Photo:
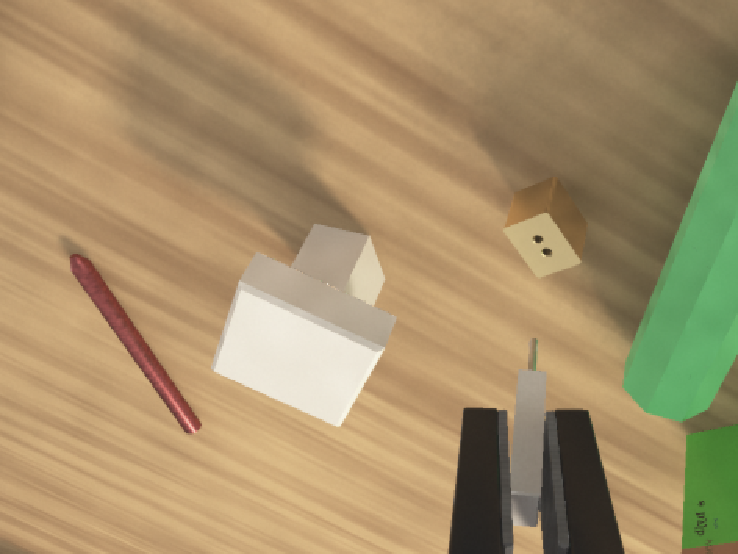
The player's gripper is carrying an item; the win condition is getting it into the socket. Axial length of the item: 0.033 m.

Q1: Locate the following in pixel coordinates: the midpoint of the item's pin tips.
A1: [533, 348]
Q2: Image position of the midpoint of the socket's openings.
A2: [542, 246]
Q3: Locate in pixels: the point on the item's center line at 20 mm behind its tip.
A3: [527, 438]
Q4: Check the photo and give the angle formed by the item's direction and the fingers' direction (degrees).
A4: 7°
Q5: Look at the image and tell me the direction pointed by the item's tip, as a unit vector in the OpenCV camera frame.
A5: [0.12, -0.66, 0.74]
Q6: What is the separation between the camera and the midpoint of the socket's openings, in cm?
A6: 16.8 cm
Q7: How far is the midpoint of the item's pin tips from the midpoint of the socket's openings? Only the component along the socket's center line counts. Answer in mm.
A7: 26.9 mm
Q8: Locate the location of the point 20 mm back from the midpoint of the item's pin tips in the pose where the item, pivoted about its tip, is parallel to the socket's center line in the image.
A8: [512, 440]
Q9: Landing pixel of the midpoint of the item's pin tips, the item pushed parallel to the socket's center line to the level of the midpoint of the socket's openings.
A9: [555, 248]
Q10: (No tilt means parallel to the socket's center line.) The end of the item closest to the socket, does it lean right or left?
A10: It leans left.
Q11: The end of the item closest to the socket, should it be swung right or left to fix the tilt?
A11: It should be swung right.
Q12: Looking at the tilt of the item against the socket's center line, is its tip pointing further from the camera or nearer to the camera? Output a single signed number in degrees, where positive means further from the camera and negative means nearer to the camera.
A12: 3
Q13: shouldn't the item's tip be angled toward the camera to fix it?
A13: yes
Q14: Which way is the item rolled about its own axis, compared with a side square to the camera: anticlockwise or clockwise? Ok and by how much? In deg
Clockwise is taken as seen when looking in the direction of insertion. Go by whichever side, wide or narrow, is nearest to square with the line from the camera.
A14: clockwise, 1°
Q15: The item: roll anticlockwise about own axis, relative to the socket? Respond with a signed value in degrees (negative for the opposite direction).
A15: -34
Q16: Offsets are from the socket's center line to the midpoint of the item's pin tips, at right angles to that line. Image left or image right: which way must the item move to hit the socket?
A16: Image left
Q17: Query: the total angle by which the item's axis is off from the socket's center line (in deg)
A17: 7°
